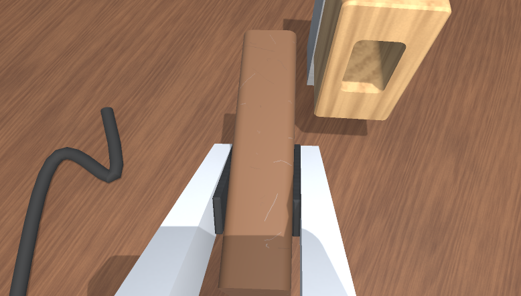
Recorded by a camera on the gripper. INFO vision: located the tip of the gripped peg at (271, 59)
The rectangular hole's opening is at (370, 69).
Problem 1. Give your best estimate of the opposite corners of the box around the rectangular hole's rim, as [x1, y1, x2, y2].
[338, 39, 408, 93]
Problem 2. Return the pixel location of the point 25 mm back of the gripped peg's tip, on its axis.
(268, 115)
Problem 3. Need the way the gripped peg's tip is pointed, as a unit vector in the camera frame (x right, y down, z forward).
[0.04, -0.89, 0.46]
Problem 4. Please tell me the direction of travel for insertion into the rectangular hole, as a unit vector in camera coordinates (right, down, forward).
[0.04, -0.89, 0.46]
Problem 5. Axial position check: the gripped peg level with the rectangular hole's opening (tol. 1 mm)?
yes
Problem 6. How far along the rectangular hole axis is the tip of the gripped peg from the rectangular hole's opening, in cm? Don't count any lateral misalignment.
0.0 cm
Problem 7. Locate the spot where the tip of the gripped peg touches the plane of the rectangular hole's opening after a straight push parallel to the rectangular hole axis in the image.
(271, 59)
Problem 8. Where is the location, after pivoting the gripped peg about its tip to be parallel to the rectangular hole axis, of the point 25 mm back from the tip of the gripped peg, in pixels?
(268, 115)
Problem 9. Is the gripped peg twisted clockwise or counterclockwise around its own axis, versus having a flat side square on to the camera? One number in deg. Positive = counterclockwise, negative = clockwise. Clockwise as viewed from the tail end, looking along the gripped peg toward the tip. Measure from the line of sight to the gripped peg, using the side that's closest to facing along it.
+5
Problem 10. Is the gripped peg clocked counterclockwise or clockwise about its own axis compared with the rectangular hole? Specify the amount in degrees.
4° counterclockwise
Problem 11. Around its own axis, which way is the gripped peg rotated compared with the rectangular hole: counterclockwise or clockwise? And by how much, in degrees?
4° counterclockwise
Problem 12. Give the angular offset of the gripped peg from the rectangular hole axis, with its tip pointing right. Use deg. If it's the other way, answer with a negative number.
0
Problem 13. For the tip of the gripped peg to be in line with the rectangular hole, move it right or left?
right
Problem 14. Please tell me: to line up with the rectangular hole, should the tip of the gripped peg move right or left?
right
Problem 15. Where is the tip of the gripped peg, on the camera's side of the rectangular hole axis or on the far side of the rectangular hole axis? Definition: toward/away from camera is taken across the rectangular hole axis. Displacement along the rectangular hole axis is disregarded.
camera's side
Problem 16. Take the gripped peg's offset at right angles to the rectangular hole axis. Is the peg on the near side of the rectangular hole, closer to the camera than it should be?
Yes
